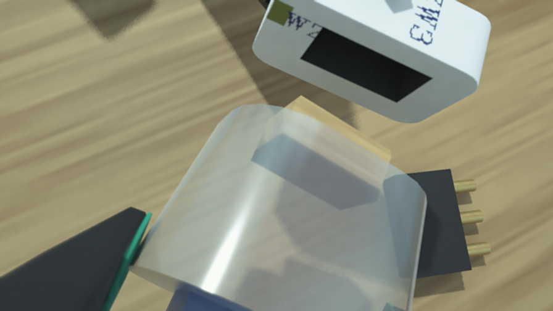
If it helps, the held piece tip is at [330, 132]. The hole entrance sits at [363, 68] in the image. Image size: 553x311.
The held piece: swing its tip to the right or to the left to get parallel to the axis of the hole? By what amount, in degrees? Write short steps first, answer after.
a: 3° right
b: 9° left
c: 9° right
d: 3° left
Tip at [330, 132]
30 mm back along its center line: [287, 243]
If it were straight, that would be at [292, 247]
The difference has a component of 6.2 px to the left
At about 4.42 px/mm, that's 6.2 / 4.42 = 1.4 mm
Its back end leans asin(1.4 / 30) = 3° that way, so its tip points to the right
Answer: d
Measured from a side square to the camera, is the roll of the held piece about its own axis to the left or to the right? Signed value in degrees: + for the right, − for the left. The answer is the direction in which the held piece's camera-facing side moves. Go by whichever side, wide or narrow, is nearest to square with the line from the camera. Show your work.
Across its tip, its midline runs from [286, 106] to [371, 157]
Square to the camera, that would run from [281, 114] to [379, 150]
So it's rolled about 22° to the right
Answer: +22
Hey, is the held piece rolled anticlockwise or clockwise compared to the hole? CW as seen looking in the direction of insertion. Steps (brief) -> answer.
Across its tip, its midline runs from [286, 106] to [371, 157]
Matched to the hole, that would run from [284, 108] to [375, 155]
So it's rolled about 8° clockwise
Answer: Clockwise
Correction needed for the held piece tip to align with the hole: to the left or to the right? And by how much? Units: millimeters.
2.9 mm right
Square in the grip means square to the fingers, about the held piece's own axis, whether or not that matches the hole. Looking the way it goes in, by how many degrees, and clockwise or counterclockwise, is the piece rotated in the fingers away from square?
It's rotated 8° clockwise away from square.
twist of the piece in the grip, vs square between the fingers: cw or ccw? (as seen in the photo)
cw
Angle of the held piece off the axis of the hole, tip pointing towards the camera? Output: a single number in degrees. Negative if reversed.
-5
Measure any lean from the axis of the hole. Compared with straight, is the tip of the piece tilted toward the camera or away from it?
The tip is tilted 5° away from the camera.
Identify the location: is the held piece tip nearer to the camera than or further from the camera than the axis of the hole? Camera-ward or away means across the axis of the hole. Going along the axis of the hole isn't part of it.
Further
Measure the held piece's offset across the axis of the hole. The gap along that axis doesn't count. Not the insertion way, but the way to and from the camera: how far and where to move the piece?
9.3 mm closer to the camera
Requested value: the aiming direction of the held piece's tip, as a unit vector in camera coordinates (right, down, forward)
[0.36, -0.85, 0.39]
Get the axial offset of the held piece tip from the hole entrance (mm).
14.5
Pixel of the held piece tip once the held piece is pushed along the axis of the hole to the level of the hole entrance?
[346, 82]
